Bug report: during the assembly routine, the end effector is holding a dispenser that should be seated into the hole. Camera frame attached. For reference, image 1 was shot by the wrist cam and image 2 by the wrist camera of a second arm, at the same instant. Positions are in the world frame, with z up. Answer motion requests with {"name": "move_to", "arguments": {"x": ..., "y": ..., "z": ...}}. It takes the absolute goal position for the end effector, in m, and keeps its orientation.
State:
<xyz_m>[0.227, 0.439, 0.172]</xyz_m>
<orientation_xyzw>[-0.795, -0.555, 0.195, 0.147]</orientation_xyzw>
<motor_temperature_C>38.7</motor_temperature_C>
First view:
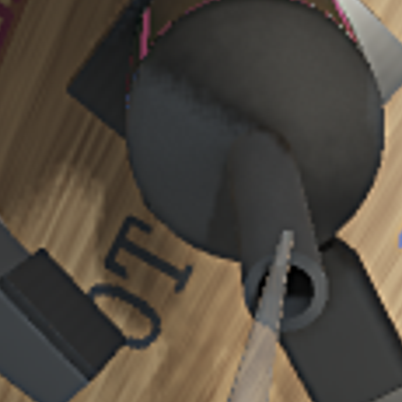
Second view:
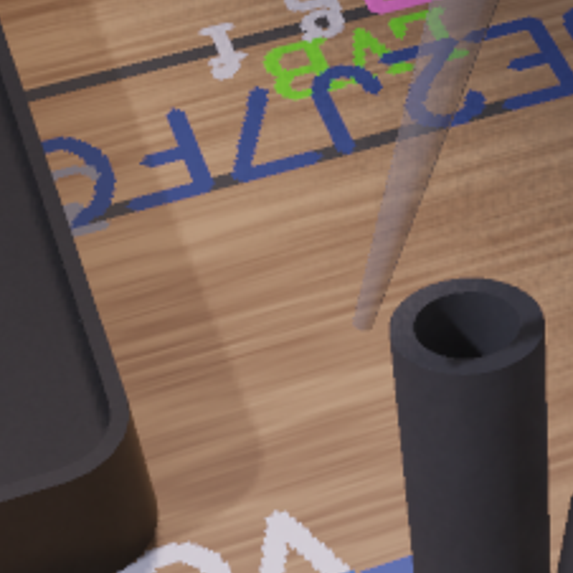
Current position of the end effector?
[0.227, 0.439, 0.172]

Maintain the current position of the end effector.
{"name": "move_to", "arguments": {"x": 0.227, "y": 0.439, "z": 0.172}}
